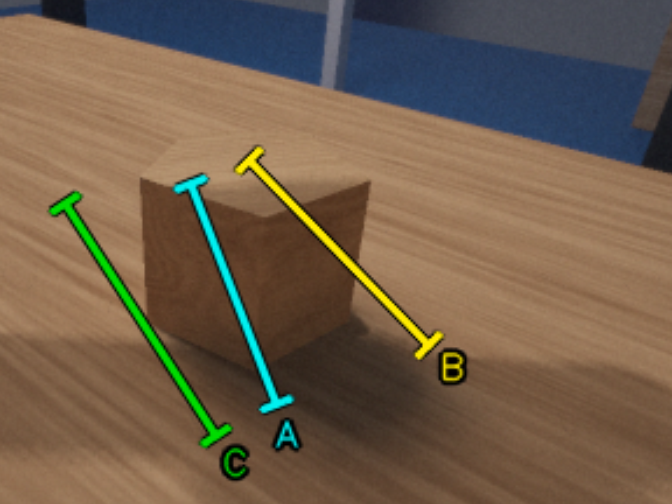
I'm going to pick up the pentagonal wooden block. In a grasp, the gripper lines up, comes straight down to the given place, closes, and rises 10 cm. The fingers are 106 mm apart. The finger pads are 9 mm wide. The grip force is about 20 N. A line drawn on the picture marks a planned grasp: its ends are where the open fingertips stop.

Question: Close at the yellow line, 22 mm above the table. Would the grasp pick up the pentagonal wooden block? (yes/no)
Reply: yes
